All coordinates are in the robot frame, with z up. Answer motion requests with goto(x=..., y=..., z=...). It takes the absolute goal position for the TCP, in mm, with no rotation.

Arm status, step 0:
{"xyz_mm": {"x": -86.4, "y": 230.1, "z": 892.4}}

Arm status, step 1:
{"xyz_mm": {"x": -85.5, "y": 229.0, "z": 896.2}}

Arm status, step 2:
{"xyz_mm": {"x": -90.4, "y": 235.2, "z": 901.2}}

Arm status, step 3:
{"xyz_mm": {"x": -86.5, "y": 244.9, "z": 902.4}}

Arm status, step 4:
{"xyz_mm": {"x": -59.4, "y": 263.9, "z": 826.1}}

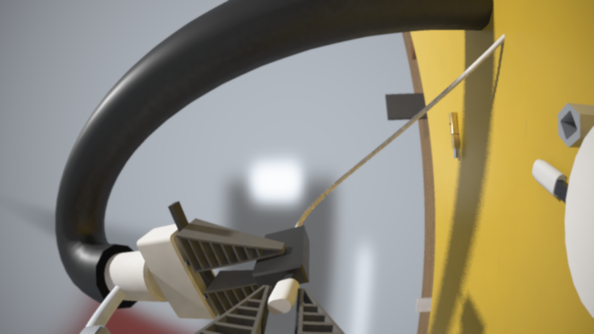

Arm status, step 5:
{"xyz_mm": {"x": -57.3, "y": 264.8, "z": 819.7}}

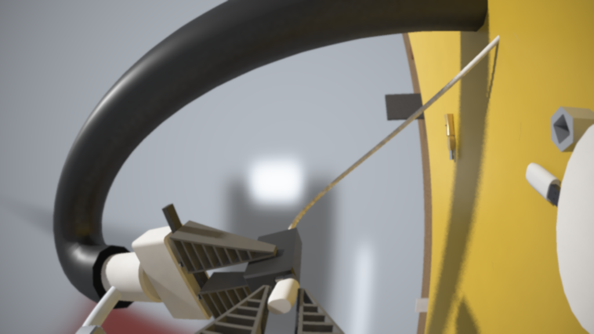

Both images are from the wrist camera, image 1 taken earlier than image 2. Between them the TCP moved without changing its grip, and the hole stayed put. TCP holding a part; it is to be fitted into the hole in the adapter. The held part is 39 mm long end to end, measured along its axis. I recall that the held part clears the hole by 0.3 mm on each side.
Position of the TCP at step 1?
{"x": -85.5, "y": 229.0, "z": 896.2}
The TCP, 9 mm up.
goto(x=-57.3, y=264.8, z=828.7)
